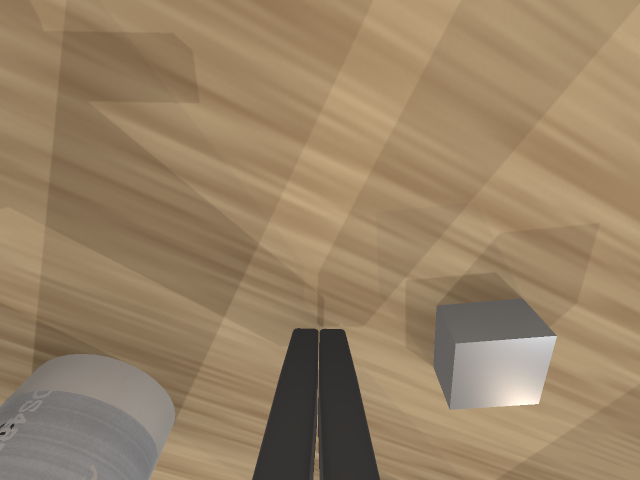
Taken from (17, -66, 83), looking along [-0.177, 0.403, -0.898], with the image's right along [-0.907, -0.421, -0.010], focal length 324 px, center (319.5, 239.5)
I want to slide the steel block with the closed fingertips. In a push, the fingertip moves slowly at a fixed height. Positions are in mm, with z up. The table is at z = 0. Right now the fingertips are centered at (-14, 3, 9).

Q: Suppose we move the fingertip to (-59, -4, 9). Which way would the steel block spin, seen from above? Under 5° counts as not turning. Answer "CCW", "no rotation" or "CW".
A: CCW

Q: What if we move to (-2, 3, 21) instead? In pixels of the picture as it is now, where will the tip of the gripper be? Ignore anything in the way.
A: (278, 374)

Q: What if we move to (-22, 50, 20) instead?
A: (281, 477)

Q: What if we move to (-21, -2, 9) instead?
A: (346, 352)
